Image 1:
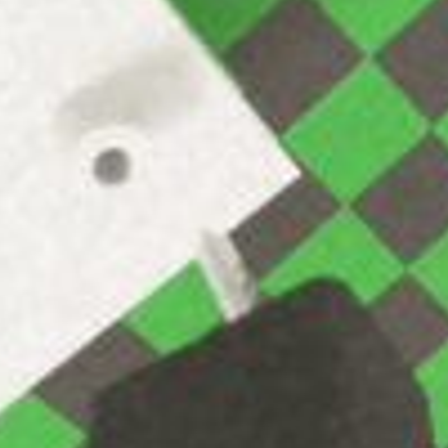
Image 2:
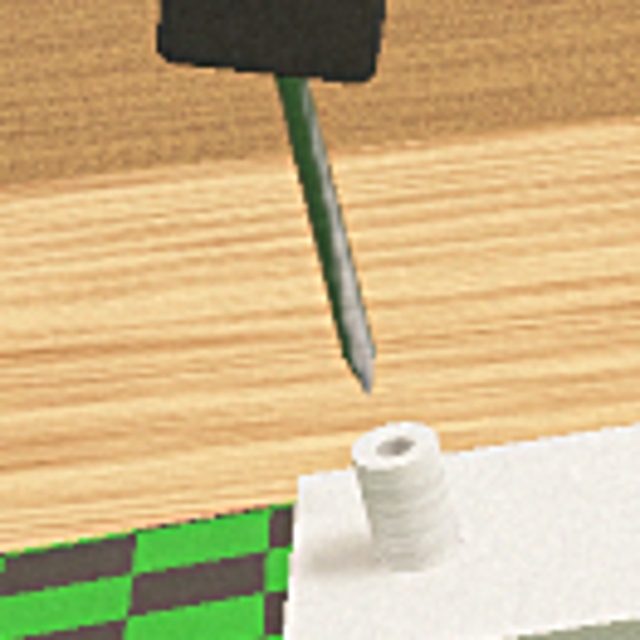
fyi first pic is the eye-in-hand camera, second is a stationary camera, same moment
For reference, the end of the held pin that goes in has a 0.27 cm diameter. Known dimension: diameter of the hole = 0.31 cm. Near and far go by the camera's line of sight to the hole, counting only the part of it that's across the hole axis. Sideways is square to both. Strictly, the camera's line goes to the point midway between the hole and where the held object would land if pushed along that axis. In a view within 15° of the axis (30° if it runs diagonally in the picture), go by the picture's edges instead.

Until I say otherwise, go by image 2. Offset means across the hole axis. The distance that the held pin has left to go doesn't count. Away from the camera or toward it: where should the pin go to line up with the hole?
Toward it
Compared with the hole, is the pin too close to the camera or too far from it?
Too far
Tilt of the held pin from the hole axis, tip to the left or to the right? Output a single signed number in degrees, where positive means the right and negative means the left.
0
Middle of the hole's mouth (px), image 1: (113, 168)
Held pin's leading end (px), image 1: (203, 229)
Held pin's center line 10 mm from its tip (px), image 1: (232, 285)
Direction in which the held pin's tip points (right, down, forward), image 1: [-0.17, -0.26, 0.95]
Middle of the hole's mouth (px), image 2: (393, 445)
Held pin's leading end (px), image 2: (369, 394)
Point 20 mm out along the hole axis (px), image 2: (338, 226)
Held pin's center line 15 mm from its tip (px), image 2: (329, 232)
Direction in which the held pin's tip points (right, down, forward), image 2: [0.08, 0.84, 0.54]
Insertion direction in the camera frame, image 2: [0.09, 0.83, 0.55]
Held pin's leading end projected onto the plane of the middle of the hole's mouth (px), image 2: (369, 396)
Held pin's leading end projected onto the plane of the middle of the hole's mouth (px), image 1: (203, 228)
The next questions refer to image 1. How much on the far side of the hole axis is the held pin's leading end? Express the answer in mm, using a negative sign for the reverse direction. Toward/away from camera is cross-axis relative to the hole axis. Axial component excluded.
+7.6
